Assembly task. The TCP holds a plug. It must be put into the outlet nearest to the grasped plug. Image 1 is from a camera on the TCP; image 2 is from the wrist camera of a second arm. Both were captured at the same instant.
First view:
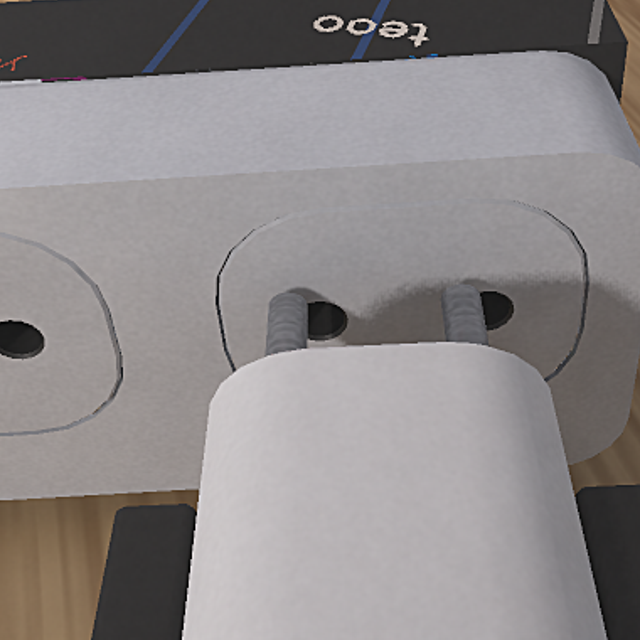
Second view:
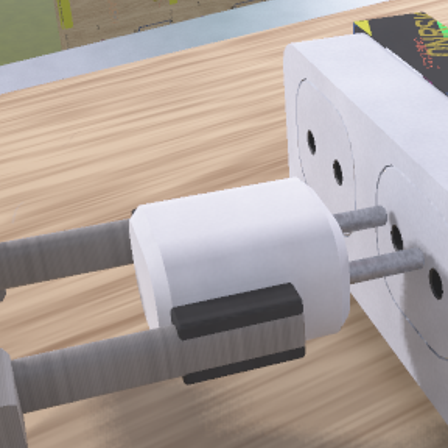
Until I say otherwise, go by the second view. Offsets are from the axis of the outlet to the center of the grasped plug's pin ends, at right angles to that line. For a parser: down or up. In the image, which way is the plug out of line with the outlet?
up

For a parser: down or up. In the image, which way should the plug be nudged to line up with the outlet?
down
